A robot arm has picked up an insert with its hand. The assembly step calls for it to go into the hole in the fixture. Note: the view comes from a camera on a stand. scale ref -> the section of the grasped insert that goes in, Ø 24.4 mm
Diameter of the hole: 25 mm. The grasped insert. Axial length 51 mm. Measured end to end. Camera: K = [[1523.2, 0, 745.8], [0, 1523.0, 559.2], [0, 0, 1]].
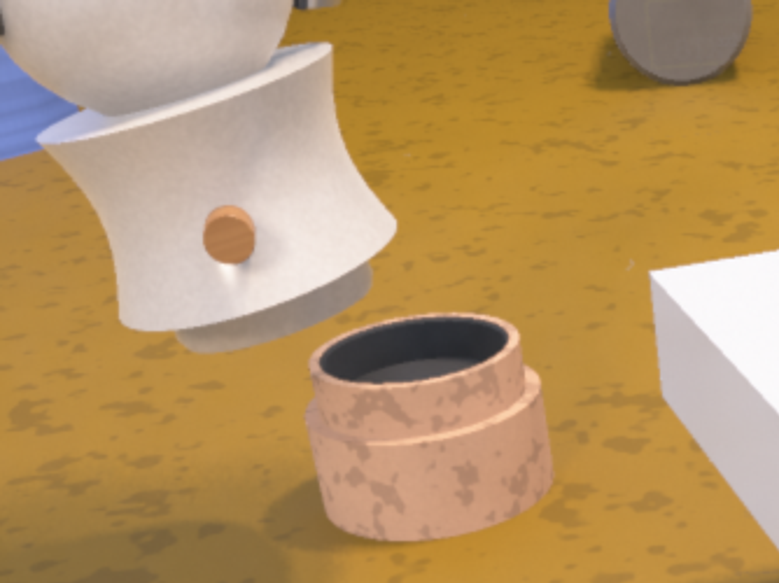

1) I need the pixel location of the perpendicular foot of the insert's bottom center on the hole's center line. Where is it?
(397, 255)
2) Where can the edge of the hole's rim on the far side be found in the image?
(406, 320)
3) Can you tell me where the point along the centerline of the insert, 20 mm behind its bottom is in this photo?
(213, 152)
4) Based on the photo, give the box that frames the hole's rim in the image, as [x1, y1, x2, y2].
[323, 317, 505, 382]
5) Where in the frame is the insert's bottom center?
(279, 313)
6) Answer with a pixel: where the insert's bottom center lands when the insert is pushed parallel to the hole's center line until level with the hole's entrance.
(302, 413)
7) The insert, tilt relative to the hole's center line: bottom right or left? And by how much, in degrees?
right, 10 degrees
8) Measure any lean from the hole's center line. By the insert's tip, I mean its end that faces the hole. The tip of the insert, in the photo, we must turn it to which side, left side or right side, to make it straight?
left
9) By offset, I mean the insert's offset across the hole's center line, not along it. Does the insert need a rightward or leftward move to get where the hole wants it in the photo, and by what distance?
Rightward, 16 mm
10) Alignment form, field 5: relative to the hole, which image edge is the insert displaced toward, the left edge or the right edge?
Left edge
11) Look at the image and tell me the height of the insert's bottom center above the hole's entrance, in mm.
13 mm
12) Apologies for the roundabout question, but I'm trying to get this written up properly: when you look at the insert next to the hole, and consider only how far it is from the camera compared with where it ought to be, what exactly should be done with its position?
Move it farther from the camera
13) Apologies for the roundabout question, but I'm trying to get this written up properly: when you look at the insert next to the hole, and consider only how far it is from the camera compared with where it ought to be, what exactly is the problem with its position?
It's too close to the camera
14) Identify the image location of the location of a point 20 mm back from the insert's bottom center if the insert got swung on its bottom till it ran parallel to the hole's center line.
(242, 148)
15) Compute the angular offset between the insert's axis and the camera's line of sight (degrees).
77 degrees
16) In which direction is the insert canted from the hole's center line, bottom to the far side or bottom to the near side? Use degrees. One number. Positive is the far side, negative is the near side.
-4
